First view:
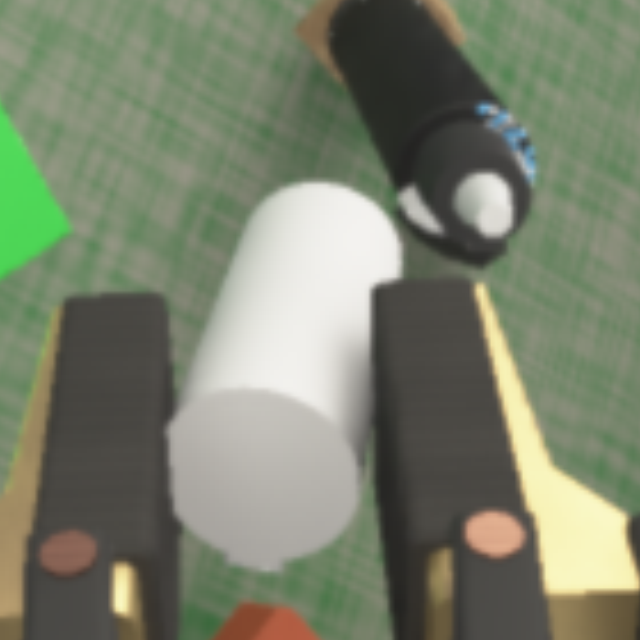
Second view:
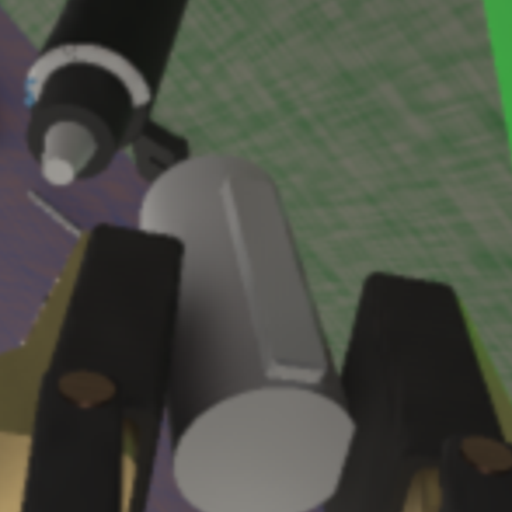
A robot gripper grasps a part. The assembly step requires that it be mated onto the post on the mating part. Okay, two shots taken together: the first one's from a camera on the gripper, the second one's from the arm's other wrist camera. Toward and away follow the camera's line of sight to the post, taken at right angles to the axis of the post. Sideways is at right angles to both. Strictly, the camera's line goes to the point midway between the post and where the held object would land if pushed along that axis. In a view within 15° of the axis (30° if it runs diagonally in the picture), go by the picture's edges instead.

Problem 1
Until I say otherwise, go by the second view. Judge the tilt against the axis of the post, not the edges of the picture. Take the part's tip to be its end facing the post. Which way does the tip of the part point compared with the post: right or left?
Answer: Left

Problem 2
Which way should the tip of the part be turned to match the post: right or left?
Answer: Right

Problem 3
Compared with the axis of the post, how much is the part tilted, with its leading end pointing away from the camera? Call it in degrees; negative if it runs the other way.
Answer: 7

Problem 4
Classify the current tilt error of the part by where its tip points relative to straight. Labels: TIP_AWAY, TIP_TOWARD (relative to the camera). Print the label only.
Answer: TIP_AWAY
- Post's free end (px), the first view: [494, 220]
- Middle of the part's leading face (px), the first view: [321, 254]
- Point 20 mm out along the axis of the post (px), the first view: [533, 283]
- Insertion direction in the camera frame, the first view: [-0.05, -0.27, 0.96]
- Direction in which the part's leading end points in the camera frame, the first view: [0.18, -0.36, 0.91]
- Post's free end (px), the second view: [58, 172]
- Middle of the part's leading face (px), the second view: [212, 214]
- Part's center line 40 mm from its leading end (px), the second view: [258, 420]
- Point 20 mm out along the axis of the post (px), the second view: [20, 262]
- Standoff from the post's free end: 3.9 mm
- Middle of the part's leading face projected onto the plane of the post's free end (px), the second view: [215, 197]
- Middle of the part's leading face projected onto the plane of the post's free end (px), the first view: [317, 242]

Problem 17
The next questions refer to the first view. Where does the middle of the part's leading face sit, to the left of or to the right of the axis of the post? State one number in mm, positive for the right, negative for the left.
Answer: -21.0

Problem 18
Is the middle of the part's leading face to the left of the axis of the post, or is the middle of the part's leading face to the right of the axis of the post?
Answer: Left
